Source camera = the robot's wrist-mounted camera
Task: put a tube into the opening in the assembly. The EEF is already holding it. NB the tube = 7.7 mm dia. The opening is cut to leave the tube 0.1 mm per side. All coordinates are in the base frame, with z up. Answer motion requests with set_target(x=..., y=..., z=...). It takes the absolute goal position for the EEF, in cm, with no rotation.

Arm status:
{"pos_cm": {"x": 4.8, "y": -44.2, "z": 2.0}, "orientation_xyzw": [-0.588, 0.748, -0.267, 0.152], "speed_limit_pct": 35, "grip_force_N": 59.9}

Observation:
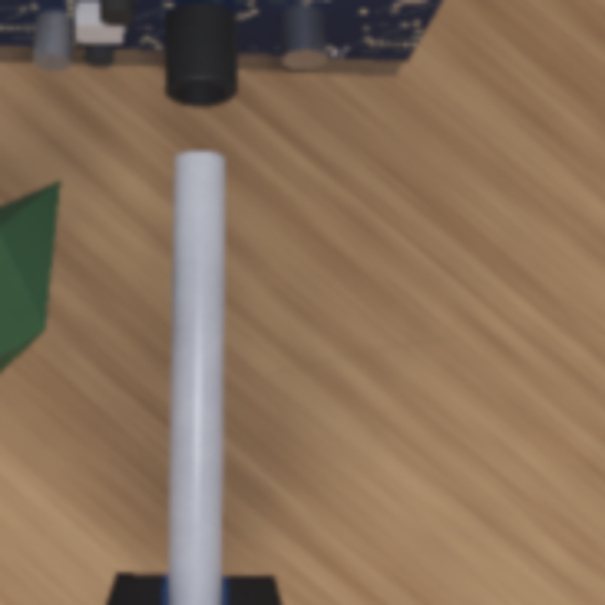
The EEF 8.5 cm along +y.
set_target(x=4.8, y=-35.7, z=2.0)
